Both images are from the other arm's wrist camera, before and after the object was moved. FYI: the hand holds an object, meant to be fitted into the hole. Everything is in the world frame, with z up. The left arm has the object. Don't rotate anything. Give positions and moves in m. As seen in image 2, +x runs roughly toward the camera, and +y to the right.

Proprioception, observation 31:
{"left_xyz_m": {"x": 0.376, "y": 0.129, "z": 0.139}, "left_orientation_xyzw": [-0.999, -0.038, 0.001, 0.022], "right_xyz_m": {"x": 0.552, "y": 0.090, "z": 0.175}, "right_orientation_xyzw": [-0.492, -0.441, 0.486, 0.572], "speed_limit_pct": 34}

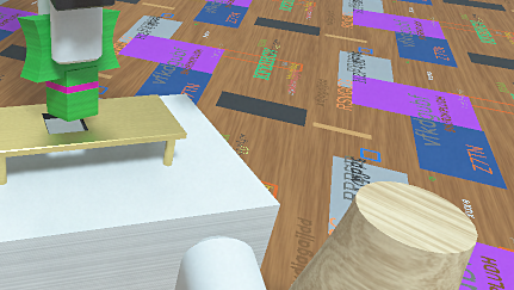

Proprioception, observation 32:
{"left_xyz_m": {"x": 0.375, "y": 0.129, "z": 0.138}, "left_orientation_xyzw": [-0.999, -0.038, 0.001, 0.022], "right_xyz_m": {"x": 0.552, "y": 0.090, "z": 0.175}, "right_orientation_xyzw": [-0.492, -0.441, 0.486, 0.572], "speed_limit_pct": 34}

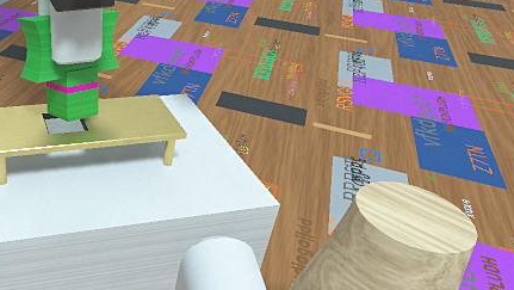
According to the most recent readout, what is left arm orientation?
[-0.999, -0.038, 0.001, 0.022]
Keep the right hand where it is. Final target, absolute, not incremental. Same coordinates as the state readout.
{"x": 0.552, "y": 0.090, "z": 0.175}
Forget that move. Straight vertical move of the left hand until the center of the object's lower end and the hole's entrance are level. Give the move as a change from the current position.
{"x": 0.000, "y": 0.000, "z": -0.003}
